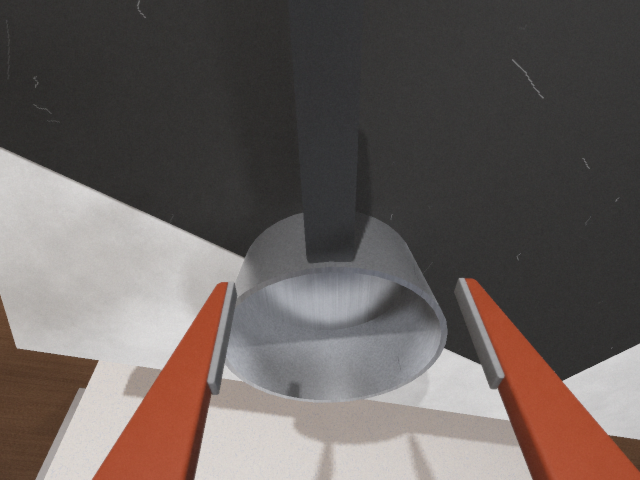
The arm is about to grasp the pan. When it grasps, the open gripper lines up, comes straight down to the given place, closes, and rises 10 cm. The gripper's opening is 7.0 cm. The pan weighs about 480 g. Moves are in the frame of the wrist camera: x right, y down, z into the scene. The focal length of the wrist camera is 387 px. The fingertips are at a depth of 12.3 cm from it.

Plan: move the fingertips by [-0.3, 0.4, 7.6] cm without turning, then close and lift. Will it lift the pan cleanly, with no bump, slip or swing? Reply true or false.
false

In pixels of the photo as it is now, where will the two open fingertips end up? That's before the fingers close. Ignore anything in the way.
[261, 278] and [397, 276]

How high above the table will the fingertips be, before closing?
4.5 cm

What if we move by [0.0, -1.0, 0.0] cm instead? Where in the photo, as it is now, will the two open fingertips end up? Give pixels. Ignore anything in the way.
[236, 256] and [455, 253]

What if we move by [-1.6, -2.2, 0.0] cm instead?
[185, 217] and [406, 214]
